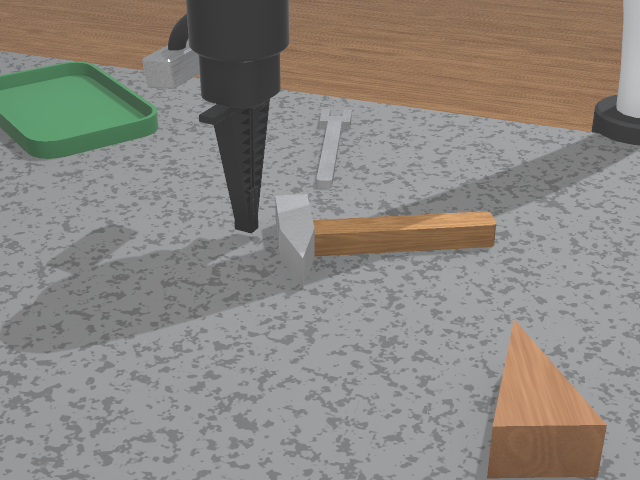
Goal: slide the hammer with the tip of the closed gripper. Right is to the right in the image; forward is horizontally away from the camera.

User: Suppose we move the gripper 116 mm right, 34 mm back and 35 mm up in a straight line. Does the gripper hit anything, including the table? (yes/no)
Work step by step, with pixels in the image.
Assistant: Path of the gripper's tip: [246, 228] to [393, 209]
Height above the table: 7 mm to 43 mm
After 16 mm, a finger hits the hammer at [277, 208].
Answer: yes
